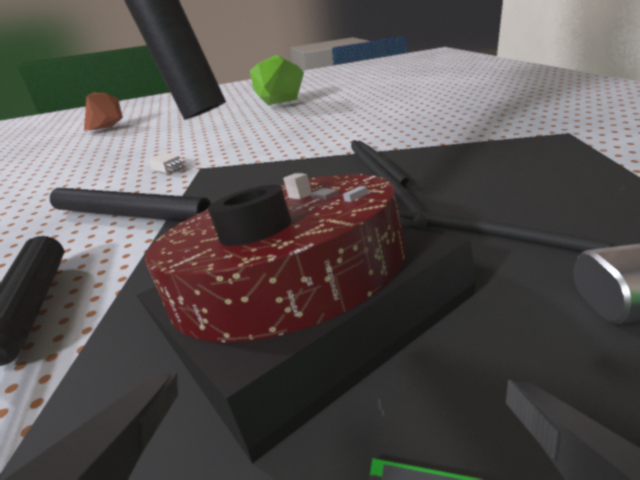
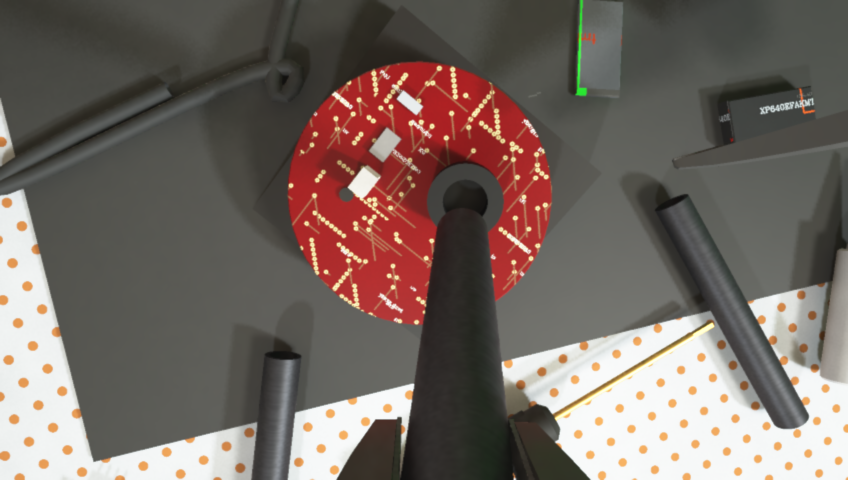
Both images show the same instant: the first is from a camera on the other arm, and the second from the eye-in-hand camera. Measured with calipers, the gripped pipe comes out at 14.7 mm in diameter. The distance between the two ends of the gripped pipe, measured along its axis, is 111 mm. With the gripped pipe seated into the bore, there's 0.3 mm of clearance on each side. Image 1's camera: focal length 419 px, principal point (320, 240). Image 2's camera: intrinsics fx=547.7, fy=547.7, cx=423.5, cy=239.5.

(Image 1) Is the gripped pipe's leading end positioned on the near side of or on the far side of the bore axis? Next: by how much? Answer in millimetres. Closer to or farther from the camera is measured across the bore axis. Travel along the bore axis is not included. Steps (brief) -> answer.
Tip at (205, 110), bore at (244, 197)
Gap along the axis ≈ 29.9 mm
Pushed straight in, it lands at (234, 198)
Its miss has a component of 1.8 px to the far side
Scale that way ≈ 0.6 px/mm
Offset = 1.8 / 0.6 = 3.0 mm
Final answer: 3.0 mm to the far side

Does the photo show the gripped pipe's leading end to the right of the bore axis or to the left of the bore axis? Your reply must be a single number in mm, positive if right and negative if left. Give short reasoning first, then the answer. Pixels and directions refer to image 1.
Tip at (205, 110), bore at (244, 197)
Gap along the axis ≈ 29.9 mm
Pushed straight in, it lands at (234, 198)
Its miss has a component of 10.0 px left
Scale that way ≈ 2.96 px/mm
Offset = 10.0 / 2.96 = 3.4 mm
Final answer: -3.4

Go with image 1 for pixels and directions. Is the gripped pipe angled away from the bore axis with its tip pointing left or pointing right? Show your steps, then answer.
Tip at (205, 110)
30 mm back along its center line: (158, 14)
If it were straight, that would be at (171, 7)
The difference has a component of 13.9 px left
At about 3.43 px/mm, that's 13.9 / 3.43 = 4.1 mm
Its rear end leans asin(4.1 / 30) = 8° that way, so its tip points right
Final answer: right
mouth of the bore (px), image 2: (465, 202)
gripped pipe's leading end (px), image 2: (462, 232)
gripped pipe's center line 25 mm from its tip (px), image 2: (461, 268)
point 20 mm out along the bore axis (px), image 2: (465, 211)
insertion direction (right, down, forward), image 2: [0.07, -0.21, 0.98]
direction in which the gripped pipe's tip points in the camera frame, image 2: [0.07, -0.36, 0.93]
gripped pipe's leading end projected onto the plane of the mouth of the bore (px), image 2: (462, 215)

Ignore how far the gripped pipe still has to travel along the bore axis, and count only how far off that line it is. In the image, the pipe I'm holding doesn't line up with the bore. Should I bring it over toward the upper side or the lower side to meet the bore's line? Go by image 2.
upper

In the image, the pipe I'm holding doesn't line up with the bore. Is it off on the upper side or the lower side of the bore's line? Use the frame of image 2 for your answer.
lower
